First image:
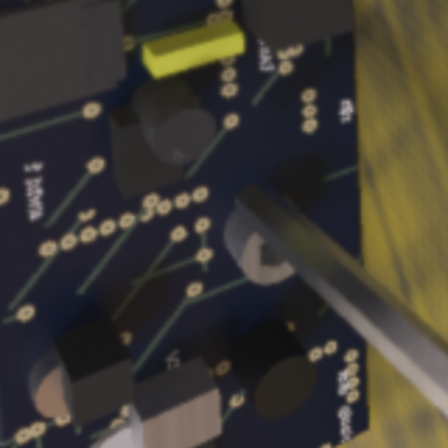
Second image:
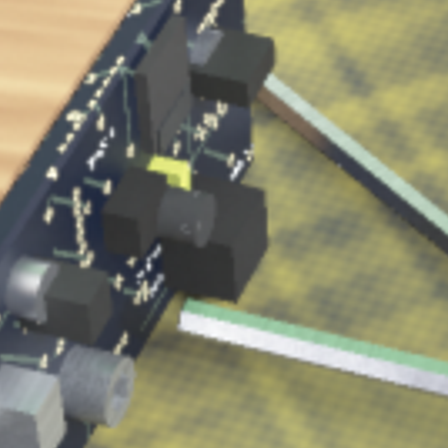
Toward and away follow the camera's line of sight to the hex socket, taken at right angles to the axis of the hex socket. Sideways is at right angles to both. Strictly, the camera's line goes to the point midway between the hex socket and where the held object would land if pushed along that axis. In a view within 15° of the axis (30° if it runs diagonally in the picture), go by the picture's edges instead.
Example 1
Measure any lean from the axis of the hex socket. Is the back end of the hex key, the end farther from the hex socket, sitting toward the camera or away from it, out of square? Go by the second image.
Away from it
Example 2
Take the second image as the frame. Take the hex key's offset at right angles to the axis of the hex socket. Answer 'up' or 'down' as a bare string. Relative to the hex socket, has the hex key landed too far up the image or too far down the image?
up
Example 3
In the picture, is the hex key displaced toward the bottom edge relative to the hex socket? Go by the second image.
No
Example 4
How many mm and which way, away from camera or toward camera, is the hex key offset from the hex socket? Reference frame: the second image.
3.8 mm away from the camera.
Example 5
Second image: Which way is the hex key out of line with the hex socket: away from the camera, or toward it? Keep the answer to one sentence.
It is out of line away from the camera.
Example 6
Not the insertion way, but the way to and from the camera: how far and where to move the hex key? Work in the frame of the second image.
3.8 mm closer to the camera
